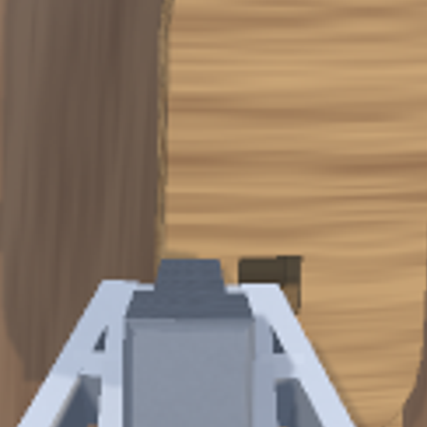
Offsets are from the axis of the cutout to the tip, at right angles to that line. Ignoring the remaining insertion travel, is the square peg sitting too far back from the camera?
No.

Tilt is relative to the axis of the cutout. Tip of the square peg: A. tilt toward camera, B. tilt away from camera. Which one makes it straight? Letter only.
A

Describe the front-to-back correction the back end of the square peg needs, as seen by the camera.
Leaning away from the camera

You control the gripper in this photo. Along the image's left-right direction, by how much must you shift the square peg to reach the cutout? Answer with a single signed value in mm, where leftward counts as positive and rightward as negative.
-11.2 mm

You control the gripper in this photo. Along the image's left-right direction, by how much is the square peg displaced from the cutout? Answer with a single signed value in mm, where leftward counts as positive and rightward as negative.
+11.2 mm
